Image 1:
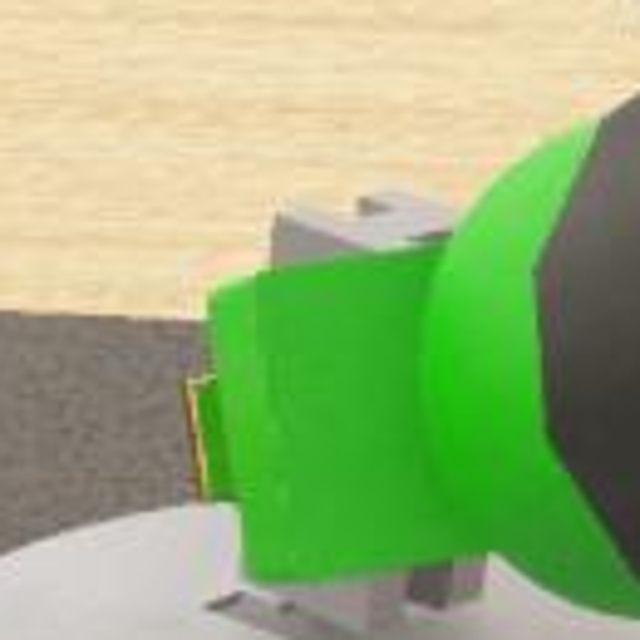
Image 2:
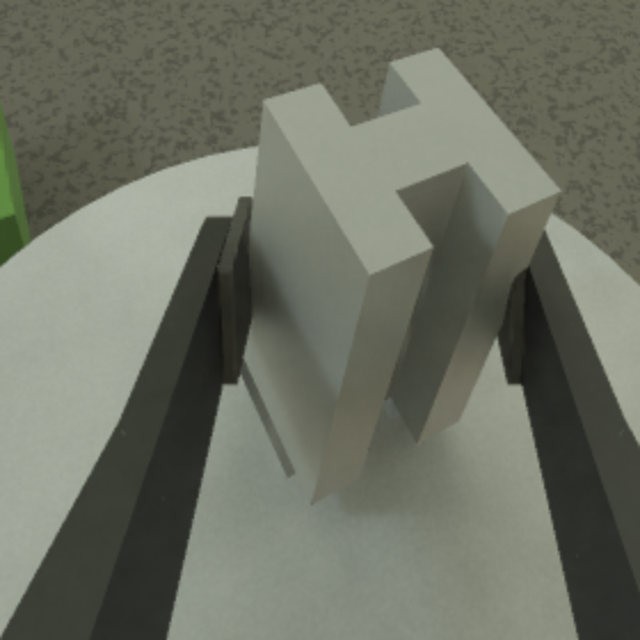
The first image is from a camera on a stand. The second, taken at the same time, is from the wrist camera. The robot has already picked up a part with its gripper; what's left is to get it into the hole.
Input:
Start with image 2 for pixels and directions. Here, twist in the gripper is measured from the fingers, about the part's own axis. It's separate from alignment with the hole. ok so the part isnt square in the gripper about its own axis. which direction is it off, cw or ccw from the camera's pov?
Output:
ccw
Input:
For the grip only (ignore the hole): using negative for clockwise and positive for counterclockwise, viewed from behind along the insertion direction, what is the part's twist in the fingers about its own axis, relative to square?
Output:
30°
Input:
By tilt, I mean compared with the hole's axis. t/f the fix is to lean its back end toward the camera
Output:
false
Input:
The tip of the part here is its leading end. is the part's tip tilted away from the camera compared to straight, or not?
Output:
yes
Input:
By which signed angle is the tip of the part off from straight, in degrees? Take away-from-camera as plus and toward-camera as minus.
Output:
+2°
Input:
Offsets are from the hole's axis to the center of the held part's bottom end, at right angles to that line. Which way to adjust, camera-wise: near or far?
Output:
Far.
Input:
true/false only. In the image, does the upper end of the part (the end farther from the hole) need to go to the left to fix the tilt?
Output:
true
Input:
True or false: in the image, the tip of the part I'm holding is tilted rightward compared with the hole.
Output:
False
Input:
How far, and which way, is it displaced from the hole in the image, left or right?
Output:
4.2 mm right
